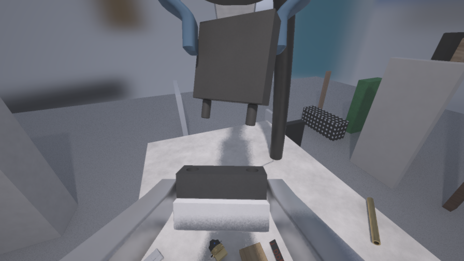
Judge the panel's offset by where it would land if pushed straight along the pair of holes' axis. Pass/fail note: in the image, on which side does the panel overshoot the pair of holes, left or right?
Right
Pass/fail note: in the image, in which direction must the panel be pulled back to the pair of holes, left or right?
Left
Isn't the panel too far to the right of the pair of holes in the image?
Yes
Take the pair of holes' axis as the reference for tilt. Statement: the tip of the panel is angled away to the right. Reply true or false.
false
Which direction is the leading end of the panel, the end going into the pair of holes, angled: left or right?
left
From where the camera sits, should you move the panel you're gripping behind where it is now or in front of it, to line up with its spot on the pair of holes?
In front
